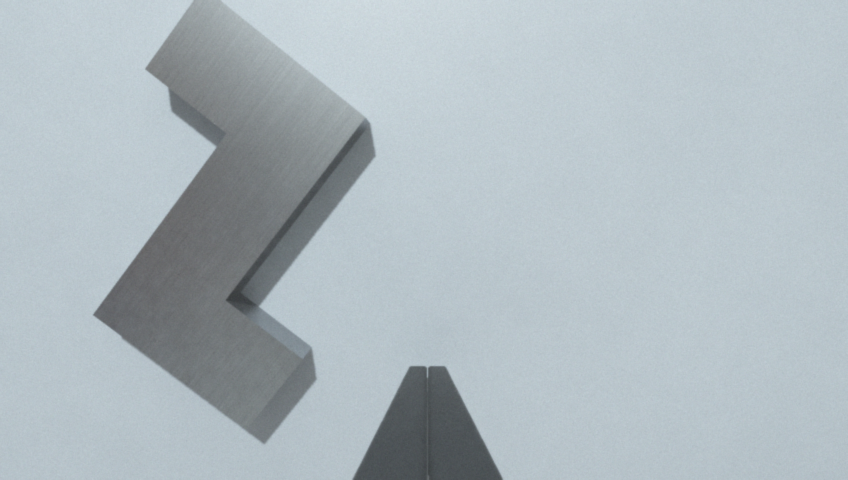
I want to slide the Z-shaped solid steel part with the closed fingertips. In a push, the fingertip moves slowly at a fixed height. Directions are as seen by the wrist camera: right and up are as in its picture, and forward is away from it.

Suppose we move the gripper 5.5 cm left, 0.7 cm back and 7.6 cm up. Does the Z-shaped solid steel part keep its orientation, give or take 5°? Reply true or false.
false

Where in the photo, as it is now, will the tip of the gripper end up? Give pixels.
(238, 120)

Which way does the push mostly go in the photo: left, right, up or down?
up

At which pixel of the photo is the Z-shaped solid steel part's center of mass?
(233, 217)
